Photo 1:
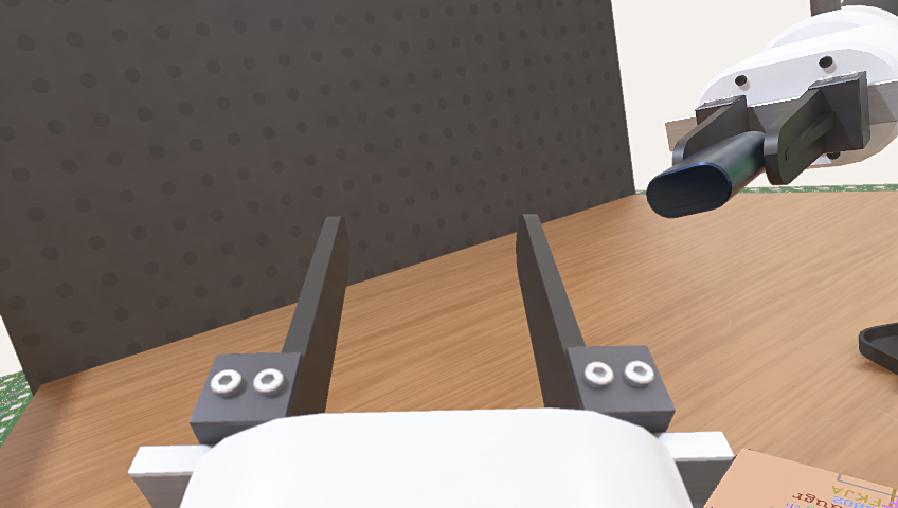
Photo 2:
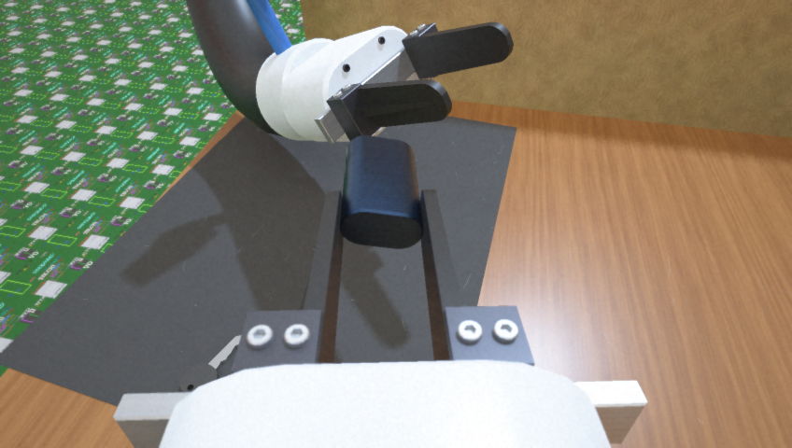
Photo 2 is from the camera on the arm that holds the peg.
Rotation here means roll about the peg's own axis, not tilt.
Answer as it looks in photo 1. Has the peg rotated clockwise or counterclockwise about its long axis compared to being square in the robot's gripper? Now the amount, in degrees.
10° counterclockwise

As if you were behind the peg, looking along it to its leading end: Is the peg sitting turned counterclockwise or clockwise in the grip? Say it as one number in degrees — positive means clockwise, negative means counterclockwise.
10
